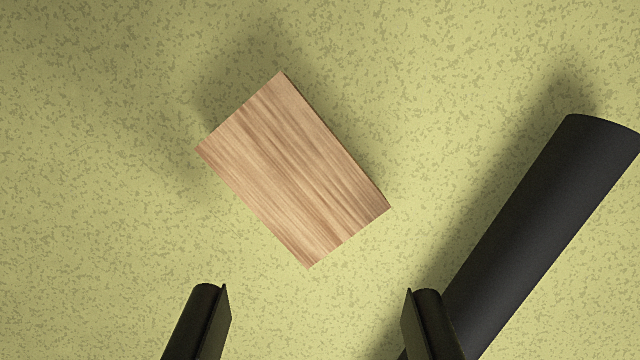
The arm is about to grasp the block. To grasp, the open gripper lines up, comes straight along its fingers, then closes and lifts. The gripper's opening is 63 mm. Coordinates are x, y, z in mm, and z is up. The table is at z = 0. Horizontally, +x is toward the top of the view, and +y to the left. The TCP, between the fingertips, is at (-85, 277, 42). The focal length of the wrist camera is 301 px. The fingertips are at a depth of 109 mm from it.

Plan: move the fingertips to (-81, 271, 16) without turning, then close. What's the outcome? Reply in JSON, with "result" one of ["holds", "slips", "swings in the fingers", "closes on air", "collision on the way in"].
{"result": "slips"}

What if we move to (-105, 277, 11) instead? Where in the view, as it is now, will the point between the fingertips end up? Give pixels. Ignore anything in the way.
(317, 296)

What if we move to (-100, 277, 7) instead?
(317, 283)
